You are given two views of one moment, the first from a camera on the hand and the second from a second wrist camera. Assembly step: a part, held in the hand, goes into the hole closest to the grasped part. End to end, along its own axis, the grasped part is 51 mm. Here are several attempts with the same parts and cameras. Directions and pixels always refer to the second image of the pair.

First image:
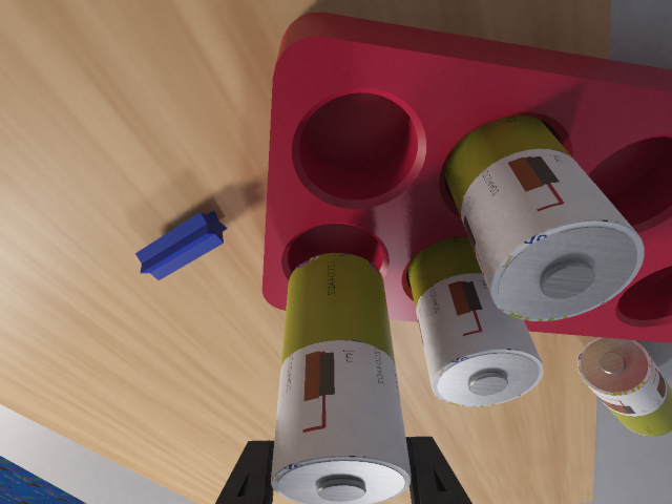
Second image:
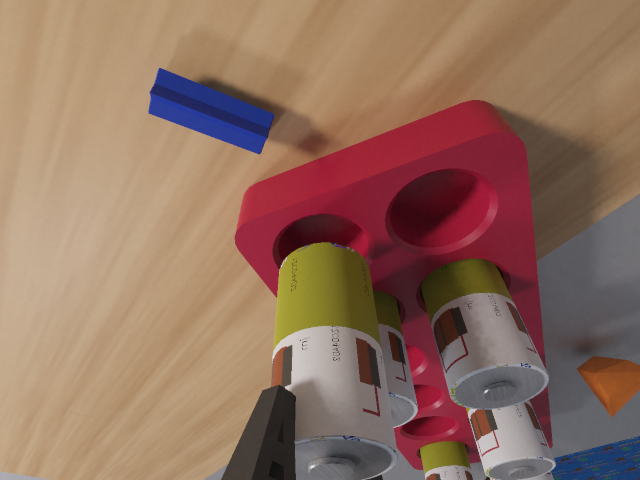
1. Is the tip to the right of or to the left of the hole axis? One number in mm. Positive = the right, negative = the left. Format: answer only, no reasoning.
0.0
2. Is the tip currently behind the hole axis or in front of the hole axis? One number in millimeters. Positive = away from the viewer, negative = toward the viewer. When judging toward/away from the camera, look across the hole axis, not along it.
0.0
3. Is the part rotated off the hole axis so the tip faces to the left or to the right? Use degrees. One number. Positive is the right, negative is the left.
0
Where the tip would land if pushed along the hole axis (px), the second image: (323,253)
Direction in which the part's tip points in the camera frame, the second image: [-0.02, -0.68, 0.74]
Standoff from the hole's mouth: 8.7 mm

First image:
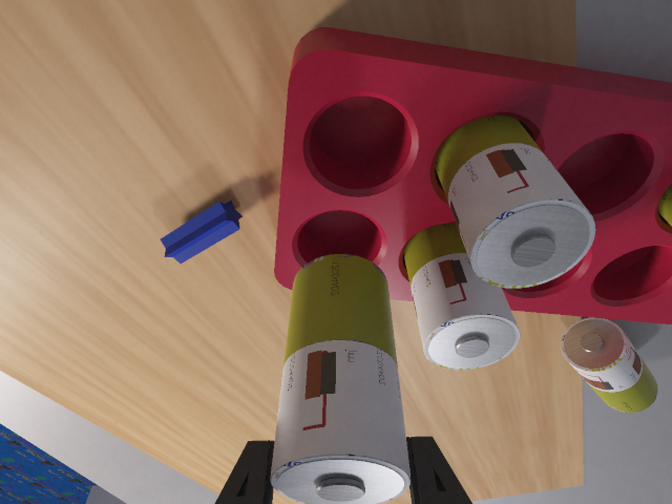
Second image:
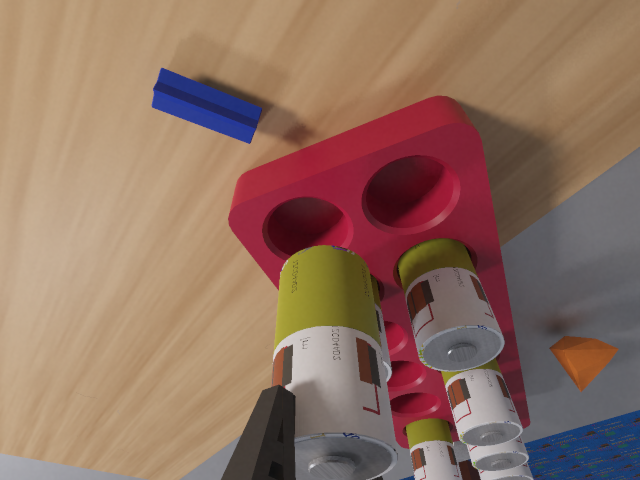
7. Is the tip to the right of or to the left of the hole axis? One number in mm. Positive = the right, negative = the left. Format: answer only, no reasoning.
5.0
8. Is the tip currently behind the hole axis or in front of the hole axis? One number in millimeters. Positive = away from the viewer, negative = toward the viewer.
-3.6
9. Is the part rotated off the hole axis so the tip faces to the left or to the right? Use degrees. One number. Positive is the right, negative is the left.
0
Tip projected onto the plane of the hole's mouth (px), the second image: (322,225)
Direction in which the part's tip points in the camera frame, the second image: [-0.01, -0.65, 0.76]
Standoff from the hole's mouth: 23.7 mm

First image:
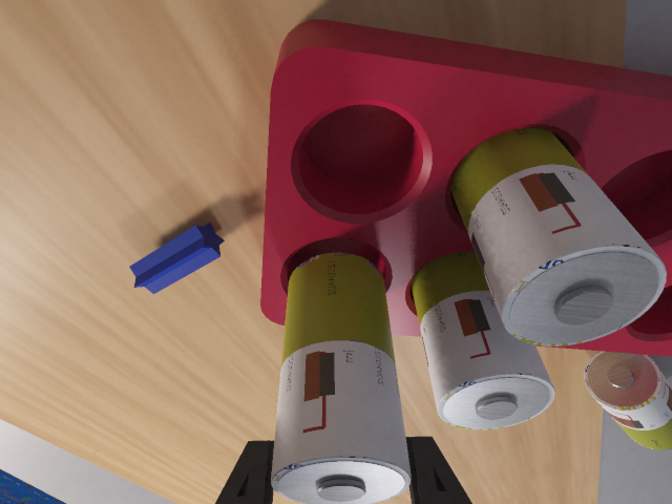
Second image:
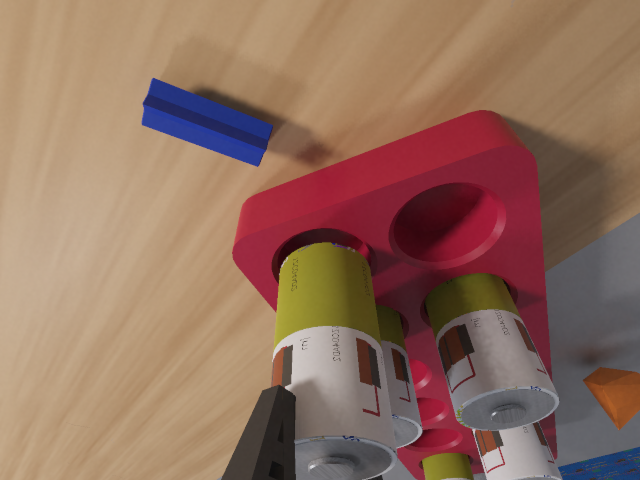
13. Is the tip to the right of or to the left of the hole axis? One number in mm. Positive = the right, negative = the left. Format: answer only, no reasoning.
0.1
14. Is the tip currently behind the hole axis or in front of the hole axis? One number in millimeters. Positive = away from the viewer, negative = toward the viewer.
-0.1
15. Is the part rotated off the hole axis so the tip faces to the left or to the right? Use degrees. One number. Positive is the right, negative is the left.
0
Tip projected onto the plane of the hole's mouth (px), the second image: (324,267)
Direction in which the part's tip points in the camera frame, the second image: [-0.01, -0.68, 0.74]
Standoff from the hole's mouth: 2.7 mm

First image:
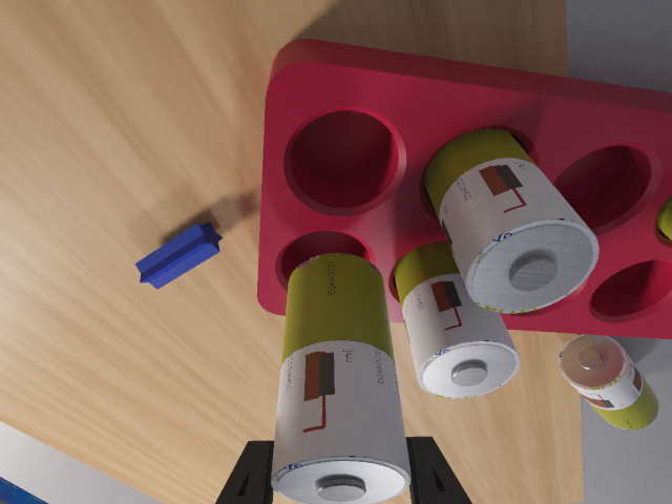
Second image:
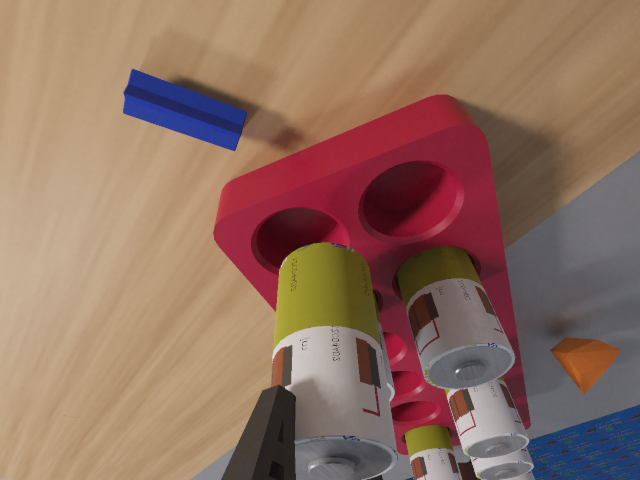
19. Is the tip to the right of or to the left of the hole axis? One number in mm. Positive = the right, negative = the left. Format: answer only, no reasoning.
6.5
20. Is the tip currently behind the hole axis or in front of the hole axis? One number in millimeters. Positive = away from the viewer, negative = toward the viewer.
-1.0
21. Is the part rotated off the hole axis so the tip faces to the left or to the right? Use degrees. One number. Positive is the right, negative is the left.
3
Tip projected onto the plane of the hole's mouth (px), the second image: (321,242)
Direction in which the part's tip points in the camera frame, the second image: [-0.02, -0.68, 0.74]
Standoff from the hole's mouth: 13.7 mm

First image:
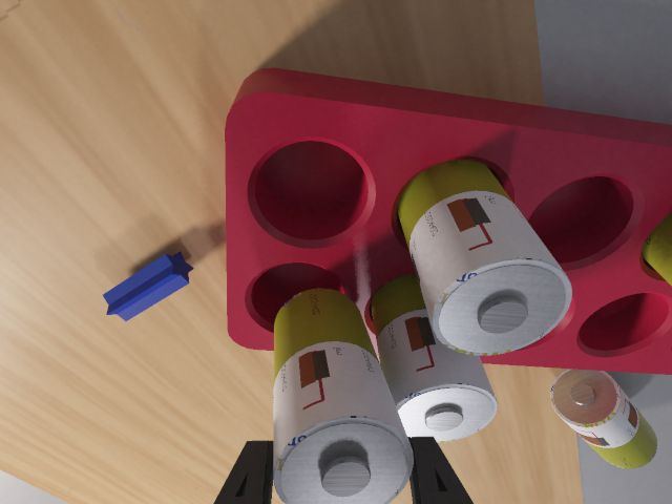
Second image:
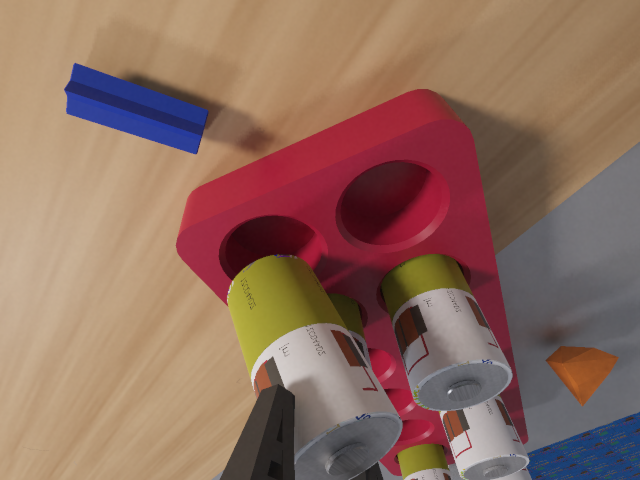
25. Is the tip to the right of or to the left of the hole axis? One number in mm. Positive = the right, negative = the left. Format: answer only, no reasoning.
-0.9
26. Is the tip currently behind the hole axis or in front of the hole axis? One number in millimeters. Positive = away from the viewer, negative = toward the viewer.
7.8
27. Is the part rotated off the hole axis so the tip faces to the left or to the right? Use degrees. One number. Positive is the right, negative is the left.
-16
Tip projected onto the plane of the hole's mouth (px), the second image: (271,276)
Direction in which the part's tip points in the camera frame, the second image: [-0.38, -0.56, 0.74]
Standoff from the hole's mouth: 5.3 mm

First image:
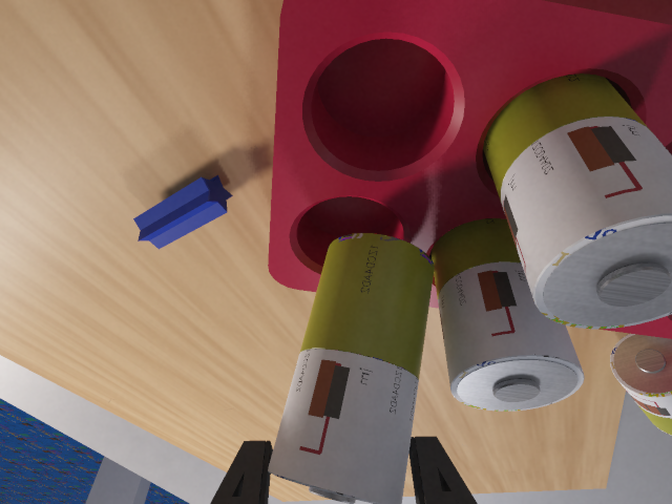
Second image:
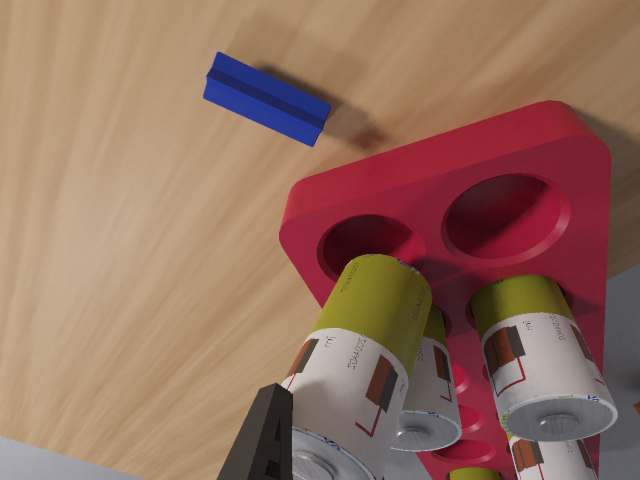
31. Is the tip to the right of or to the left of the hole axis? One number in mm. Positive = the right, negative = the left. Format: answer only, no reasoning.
4.1
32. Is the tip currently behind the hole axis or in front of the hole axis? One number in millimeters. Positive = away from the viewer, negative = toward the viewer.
6.5
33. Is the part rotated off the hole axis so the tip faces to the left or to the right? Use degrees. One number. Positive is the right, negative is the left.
18
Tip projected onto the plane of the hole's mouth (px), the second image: (385,272)
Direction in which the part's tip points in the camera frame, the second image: [0.40, -0.60, 0.69]
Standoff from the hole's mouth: 6.6 mm
